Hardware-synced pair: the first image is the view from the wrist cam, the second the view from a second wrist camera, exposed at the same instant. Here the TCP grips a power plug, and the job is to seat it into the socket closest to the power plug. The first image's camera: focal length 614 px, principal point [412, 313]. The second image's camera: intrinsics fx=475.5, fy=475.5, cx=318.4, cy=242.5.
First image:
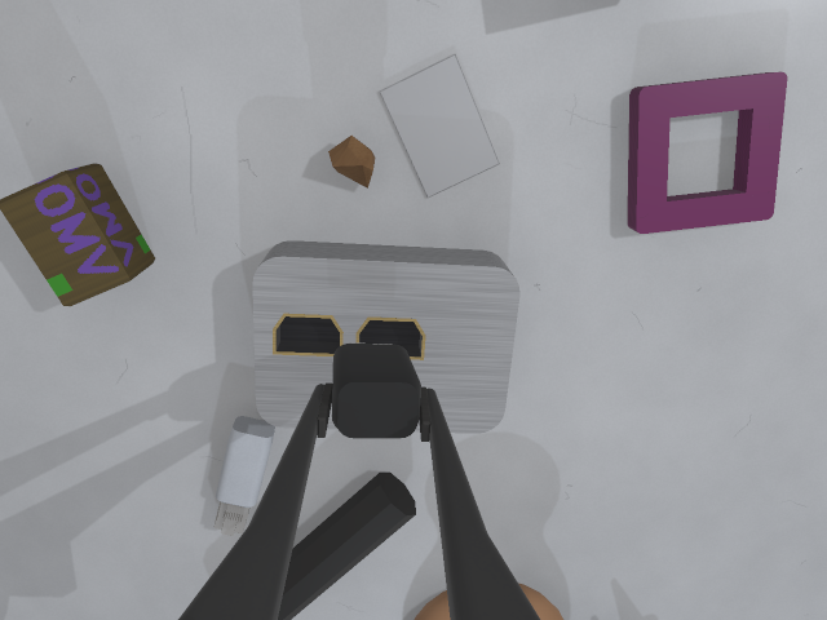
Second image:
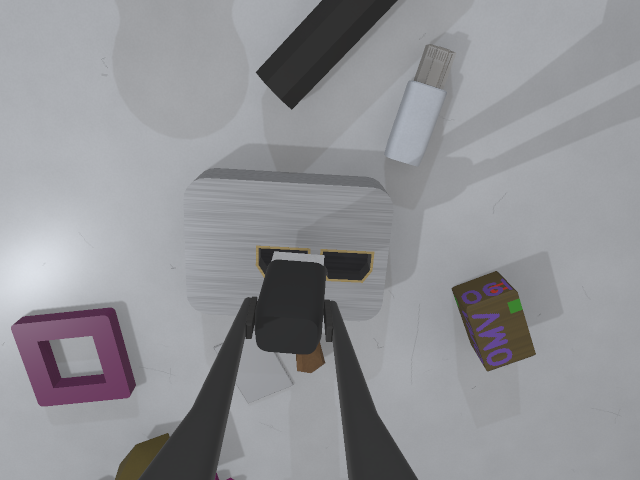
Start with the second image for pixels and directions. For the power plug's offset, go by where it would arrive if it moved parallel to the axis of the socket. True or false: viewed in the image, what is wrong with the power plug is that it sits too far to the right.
True
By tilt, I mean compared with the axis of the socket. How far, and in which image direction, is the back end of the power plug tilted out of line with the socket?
3° to the left
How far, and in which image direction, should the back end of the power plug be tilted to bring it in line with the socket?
3° to the right
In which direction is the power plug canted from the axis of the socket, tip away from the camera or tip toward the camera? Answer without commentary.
Toward
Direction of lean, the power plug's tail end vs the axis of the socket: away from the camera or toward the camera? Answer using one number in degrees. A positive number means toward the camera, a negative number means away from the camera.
-9
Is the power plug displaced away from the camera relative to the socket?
No
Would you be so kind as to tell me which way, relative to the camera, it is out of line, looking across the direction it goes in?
Toward the camera
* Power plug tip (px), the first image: [369, 361]
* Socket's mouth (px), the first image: [390, 338]
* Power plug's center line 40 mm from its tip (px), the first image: [377, 403]
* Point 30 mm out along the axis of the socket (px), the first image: [392, 377]
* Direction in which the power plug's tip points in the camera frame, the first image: [-0.12, -0.20, 0.97]
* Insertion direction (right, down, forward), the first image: [-0.05, -0.34, 0.94]
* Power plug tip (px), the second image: [298, 265]
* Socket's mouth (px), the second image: [282, 263]
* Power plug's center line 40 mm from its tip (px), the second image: [288, 326]
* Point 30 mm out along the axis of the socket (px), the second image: [278, 292]
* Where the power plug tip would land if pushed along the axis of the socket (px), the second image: [299, 256]
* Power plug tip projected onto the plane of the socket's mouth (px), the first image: [369, 347]
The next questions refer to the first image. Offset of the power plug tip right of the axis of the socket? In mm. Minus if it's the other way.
-7.1
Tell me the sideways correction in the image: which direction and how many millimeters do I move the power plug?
Right, 7.1 mm
